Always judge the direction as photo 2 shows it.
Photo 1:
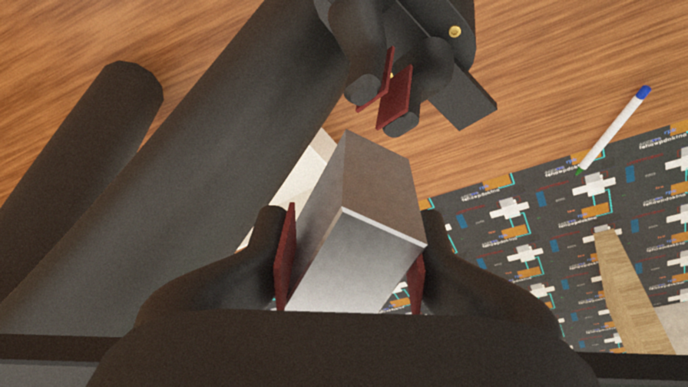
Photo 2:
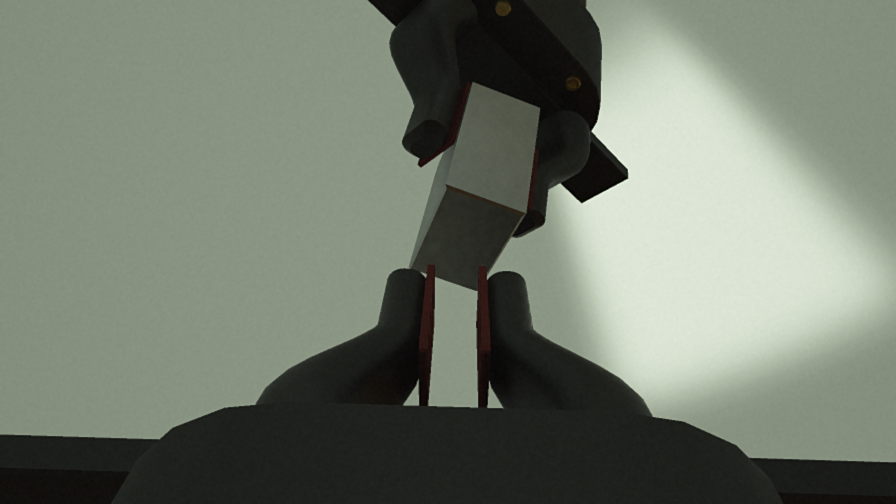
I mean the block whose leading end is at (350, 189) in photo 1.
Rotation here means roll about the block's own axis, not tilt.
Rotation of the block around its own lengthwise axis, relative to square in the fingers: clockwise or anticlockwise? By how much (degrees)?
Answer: anticlockwise, 26 deg
